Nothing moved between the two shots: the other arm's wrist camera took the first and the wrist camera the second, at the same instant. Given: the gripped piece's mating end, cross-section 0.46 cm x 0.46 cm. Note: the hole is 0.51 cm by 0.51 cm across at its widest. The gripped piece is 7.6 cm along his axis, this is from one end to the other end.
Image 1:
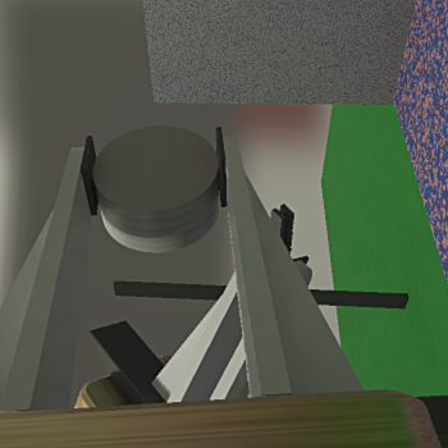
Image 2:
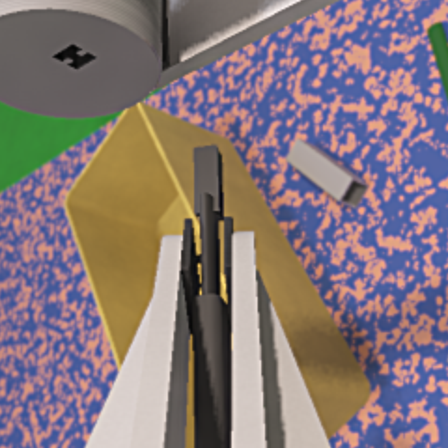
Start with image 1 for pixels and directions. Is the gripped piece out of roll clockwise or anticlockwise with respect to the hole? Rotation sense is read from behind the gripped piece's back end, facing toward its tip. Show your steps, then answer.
Across its tip, its midline runs from [276, 214] to [289, 208]
Matched to the hole, that would run from [274, 211] to [291, 210]
So it's rolled about 28° clockwise
=> clockwise
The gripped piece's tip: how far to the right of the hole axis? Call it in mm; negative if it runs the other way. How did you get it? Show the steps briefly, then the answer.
Tip at [282, 211], hole at [157, 218]
Gap along the axis ≈ 2.9 mm
Pushed straight in, it lands at [283, 203]
Its miss has a component of 126.5 px to the right
Scale that way ≈ 3.67 px/mm
Offset = 126.5 / 3.67 = 34.5 mm
=> 34.5
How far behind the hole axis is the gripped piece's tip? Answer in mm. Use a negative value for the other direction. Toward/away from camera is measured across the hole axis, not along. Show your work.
Image 1: tip at [282, 211], hole at [157, 218]
Image 2: tip at [208, 151], hole at [74, 57]
Let g be the gap along the axis, d the offset away from image 1's camera, and s the offset to the right in image 1
s ≈ 34.5 mm
In image 1 it looks 2.9 mm out along the axis: 0.68 g - 0.72 d + 0.12 s = 2.9
In image 2 it looks 15.5 mm out along the axis: 0.83 g + 0.46 d + 0.32 s = 15.5
Solving: g = 2.9 mm, d = 4.5 mm
=> 4.5
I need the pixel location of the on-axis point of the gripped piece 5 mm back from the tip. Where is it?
[281, 223]
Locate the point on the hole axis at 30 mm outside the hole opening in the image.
[166, 284]
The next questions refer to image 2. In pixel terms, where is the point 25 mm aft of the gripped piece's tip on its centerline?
[210, 272]
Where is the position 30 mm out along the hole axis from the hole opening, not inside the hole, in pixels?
[68, 228]
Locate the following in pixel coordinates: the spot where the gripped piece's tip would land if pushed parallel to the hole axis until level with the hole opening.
[207, 137]
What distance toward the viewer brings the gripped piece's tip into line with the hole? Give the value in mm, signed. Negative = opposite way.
25.8
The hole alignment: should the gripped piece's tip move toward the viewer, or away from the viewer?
toward
